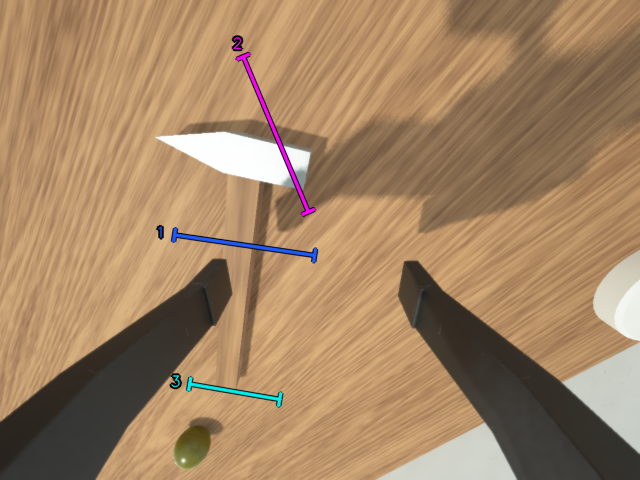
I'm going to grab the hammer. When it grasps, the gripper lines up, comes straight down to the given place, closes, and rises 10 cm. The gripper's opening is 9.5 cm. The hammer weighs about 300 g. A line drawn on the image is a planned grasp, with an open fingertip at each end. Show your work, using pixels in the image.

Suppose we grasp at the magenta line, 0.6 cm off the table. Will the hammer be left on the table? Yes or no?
Open fingertips: (243, 56) and (308, 211)
Way in: clear.
The fingers overlap it by 1.6 cm from their tips.
Width at the pads: 3.4 cm
Once gripped, the pads press on it head-on.
Weight: about 300 g
Center of mass: (249, 183), 2.8 cm horizontally from the middle of where it's gripped
The pads can hold that.
Answer: No
